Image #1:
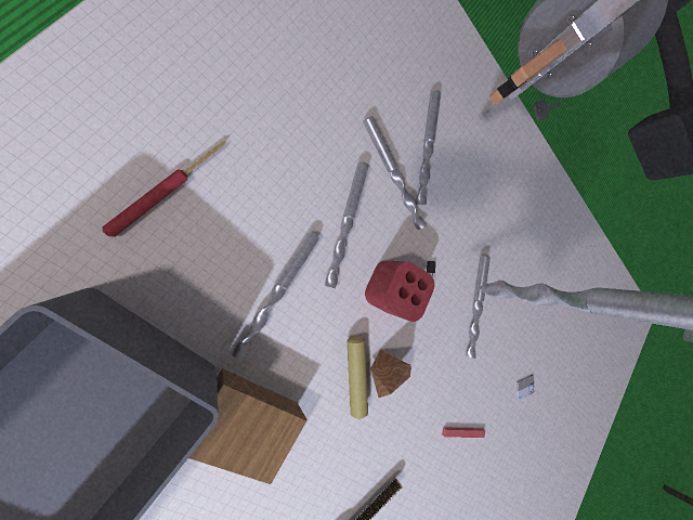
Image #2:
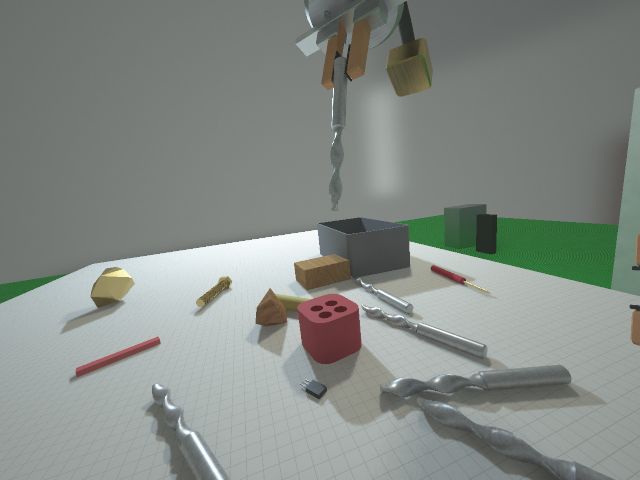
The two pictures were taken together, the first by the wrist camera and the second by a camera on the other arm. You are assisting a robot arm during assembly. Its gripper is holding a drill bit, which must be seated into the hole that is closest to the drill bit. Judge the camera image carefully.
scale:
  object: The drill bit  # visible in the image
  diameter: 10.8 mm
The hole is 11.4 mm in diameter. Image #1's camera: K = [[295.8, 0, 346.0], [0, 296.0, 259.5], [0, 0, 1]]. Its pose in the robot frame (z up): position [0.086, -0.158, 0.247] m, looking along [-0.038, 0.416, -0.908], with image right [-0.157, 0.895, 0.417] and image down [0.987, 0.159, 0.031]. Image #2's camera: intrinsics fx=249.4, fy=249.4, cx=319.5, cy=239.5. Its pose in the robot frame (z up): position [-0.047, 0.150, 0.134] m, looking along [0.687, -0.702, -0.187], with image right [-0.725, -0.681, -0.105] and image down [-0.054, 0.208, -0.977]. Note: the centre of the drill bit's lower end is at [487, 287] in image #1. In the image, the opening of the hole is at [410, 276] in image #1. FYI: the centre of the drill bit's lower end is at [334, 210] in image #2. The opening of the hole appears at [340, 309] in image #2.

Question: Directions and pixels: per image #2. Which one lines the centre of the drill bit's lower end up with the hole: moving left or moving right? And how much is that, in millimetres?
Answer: Left, 2.9 mm
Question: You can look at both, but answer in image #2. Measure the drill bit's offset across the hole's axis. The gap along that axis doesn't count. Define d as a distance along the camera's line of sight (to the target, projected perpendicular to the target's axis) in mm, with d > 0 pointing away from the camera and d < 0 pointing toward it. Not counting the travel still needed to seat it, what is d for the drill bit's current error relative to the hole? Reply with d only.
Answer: 3.7
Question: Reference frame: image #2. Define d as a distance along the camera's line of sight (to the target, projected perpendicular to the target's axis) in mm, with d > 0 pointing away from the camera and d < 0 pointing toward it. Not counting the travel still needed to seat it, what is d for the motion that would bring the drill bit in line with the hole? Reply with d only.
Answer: -3.7
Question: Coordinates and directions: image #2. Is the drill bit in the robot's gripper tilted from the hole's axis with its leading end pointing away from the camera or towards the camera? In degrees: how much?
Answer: Towards, 9.0 deg
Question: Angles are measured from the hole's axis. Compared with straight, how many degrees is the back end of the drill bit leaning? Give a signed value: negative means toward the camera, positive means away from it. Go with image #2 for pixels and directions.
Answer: +9.0°
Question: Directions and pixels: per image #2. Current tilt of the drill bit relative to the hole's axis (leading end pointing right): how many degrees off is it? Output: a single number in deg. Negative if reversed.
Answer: -8.0
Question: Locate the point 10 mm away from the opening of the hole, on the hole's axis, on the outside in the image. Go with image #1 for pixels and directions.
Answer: [418, 277]
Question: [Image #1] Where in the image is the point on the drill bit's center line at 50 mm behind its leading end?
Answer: [563, 296]
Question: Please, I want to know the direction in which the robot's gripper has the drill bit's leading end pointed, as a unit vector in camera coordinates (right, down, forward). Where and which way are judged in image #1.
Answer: [-0.22, 0.01, 0.98]
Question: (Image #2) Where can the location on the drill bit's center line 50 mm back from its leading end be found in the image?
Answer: [337, 146]
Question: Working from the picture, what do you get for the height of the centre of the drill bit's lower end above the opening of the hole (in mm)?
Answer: 82.5 mm
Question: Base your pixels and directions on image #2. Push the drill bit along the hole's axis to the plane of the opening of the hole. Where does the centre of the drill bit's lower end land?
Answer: [343, 306]
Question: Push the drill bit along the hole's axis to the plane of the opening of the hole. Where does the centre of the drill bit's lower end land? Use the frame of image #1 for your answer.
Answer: [406, 276]
